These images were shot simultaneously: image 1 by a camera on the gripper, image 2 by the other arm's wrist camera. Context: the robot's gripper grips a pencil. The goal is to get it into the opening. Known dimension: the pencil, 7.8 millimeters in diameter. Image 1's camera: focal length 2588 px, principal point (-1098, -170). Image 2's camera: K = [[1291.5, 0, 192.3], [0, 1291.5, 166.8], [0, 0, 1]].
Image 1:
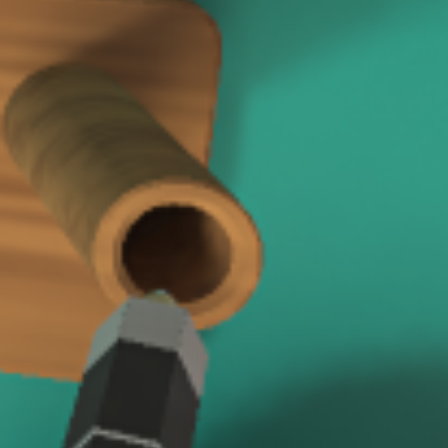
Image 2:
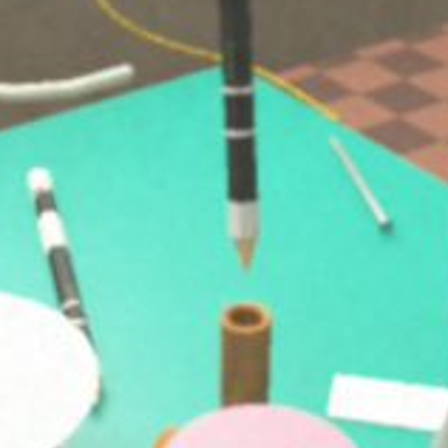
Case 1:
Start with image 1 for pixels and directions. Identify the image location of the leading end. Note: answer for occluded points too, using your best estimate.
(162, 294)

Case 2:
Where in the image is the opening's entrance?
(179, 256)

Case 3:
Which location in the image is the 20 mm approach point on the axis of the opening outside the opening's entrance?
(238, 326)

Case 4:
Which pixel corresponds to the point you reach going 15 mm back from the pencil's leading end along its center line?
(146, 365)

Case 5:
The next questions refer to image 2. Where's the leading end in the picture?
(246, 276)

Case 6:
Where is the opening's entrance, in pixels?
(246, 315)

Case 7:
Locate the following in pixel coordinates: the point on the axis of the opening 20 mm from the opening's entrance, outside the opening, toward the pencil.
(247, 247)

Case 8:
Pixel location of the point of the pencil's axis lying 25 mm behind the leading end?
(242, 176)

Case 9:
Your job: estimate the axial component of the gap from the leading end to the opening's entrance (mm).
9.7

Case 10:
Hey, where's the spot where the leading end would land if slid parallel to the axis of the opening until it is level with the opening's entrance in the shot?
(245, 308)

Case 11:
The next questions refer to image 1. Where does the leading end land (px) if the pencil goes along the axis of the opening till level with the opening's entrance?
(137, 261)

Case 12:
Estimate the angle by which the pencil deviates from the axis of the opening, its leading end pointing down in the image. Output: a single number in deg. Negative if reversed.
-6

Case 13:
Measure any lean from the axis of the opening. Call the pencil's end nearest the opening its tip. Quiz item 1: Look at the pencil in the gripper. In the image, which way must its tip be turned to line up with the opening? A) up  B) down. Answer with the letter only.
B

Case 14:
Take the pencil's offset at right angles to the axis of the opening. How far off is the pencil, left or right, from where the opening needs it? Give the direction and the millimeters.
3.1 mm left

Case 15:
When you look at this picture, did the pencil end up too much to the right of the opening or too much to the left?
left

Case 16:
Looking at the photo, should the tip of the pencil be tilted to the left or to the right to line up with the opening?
To the left.

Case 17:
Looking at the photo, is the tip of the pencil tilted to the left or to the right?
To the right.
